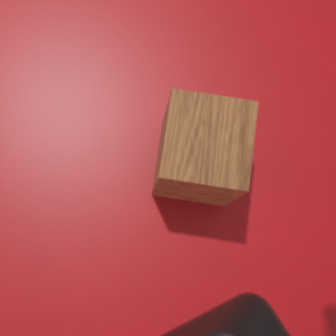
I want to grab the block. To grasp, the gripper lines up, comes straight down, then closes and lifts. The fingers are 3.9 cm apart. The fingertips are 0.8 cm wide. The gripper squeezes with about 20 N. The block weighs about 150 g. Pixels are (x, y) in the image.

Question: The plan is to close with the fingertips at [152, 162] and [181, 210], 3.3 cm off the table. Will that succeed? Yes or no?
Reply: No
